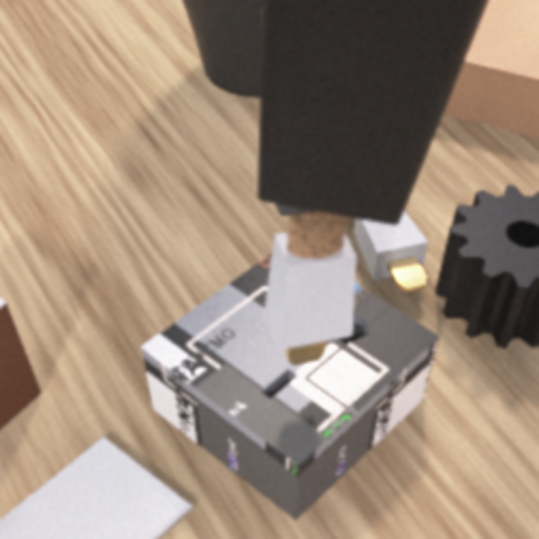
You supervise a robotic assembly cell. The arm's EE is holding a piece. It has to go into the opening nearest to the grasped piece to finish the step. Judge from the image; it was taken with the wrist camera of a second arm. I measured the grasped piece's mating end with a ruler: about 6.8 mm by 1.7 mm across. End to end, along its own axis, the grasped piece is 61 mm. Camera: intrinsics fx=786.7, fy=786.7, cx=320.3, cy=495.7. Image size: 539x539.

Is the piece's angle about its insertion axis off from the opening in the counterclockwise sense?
No.
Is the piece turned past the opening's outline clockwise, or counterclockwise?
clockwise
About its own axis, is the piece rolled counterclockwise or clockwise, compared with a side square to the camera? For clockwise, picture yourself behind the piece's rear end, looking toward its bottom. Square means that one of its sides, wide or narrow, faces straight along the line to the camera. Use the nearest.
Counterclockwise
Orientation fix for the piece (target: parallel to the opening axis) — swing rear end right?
No
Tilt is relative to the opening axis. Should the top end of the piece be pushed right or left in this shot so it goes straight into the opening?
Left.
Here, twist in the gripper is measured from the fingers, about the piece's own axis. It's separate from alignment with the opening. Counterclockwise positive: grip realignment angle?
-24°
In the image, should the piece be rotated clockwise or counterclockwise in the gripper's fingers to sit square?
clockwise
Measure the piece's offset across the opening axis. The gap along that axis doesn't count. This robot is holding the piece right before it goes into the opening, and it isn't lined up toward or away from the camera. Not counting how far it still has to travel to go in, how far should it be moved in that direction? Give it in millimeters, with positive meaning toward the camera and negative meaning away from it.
-1 mm
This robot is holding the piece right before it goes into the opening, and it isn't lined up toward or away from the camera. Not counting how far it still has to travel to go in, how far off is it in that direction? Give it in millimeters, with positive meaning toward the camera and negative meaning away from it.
+1 mm
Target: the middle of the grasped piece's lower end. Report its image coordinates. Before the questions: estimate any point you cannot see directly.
(304, 361)
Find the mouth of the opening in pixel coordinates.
(279, 383)
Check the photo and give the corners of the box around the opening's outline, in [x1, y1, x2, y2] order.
[261, 368, 298, 398]
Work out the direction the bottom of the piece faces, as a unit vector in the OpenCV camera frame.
[-0.08, 0.53, 0.84]
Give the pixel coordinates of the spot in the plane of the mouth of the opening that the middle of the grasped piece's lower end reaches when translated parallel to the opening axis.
(303, 388)
